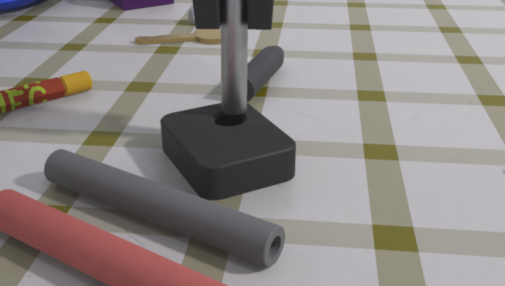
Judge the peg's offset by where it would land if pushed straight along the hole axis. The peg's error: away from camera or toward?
Away from the camera.
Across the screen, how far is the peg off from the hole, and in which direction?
2 mm to the right
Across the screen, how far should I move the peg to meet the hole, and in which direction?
2 mm to the left
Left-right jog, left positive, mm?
2 mm
